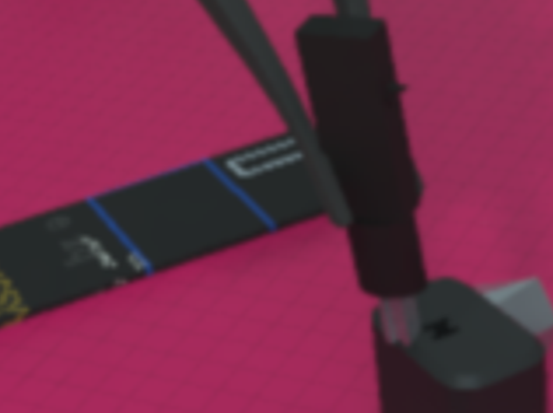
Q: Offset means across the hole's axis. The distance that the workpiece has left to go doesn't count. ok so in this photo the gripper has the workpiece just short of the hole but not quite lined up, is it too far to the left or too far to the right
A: too far to the left
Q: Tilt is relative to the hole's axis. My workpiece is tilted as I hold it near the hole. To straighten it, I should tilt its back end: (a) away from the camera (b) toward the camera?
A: a
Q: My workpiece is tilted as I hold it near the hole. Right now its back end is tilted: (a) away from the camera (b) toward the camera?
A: b
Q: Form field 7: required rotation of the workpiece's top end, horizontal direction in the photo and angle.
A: Right, 5°
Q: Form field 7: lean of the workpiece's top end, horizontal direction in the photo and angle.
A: Left, 5°
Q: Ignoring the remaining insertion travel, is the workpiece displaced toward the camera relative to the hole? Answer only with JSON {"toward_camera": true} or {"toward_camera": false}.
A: {"toward_camera": true}
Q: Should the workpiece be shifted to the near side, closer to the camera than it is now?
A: No
